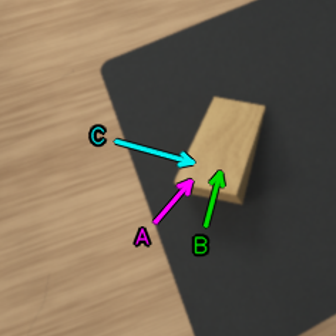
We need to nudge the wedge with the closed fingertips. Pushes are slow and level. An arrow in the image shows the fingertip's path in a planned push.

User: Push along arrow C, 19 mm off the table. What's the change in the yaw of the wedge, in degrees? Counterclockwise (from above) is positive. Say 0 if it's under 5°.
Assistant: 16

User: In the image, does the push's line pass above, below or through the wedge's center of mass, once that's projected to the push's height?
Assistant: Below it

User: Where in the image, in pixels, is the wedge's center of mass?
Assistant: [221, 157]
